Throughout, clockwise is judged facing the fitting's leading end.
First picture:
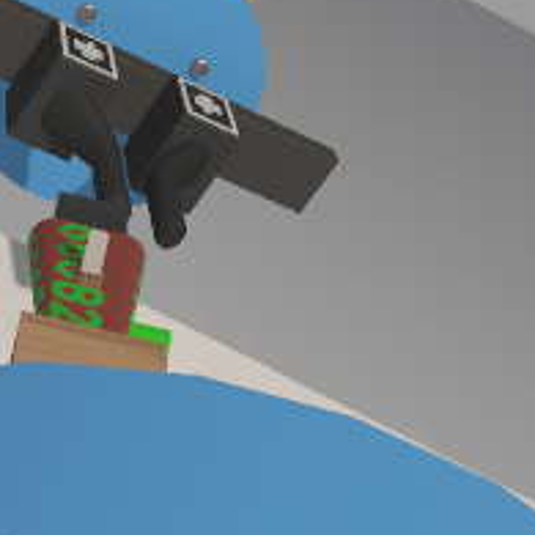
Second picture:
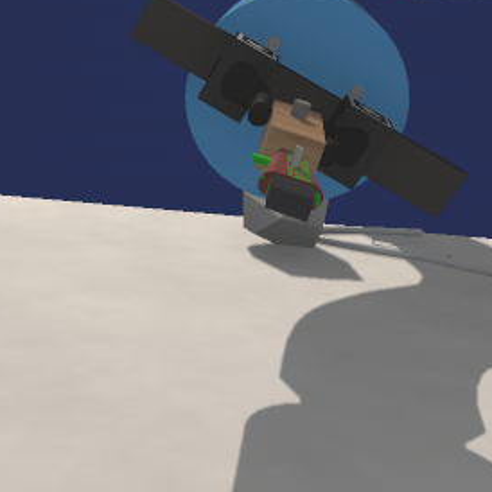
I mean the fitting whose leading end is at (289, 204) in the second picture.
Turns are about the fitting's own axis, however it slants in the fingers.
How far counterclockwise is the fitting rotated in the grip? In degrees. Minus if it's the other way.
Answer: 13
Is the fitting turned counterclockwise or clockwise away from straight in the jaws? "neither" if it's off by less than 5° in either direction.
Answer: counterclockwise
